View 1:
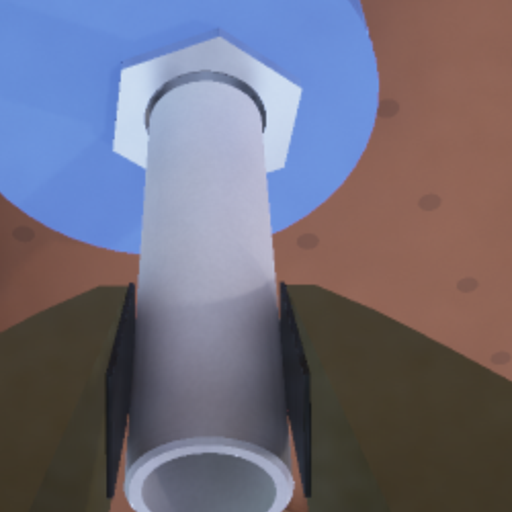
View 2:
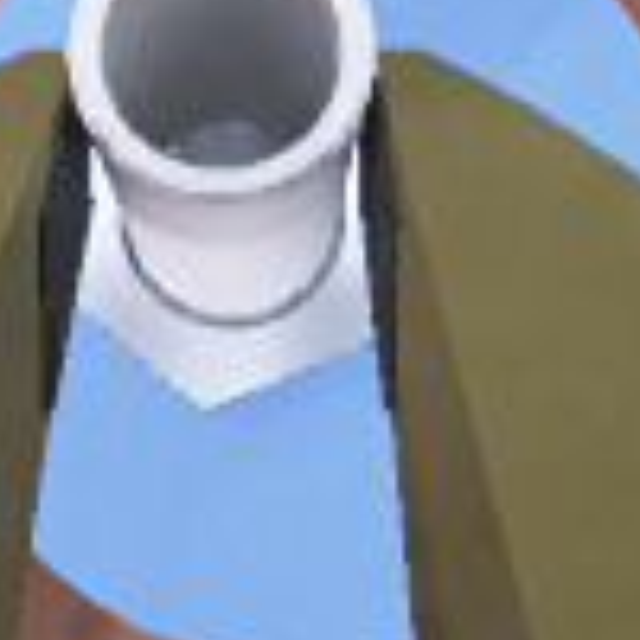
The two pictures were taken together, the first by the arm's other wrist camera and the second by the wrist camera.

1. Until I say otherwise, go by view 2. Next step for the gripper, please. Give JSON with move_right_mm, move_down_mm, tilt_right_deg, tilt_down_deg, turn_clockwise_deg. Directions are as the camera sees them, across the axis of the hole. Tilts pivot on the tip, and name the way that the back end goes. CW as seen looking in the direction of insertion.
{"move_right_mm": 0.0, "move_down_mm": 0.3, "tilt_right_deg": 0, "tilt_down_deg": 0, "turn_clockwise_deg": 0}
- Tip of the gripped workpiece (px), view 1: [205, 126]
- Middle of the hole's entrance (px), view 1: [205, 120]
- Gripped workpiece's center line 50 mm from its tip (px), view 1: [207, 348]
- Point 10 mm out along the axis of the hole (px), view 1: [205, 155]
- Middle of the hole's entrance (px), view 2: [232, 211]
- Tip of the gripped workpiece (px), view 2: [232, 206]
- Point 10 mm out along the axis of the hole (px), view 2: [231, 195]
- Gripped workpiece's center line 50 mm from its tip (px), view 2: [225, 108]
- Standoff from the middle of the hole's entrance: 1.4 mm
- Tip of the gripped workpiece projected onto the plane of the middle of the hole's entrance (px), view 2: [232, 208]
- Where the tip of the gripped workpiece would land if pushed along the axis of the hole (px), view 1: [205, 121]
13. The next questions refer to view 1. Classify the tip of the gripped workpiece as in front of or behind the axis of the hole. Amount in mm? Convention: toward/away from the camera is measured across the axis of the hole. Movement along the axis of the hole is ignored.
Behind, 0.3 mm
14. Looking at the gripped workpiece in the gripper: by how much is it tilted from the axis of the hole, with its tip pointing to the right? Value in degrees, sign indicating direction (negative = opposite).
0
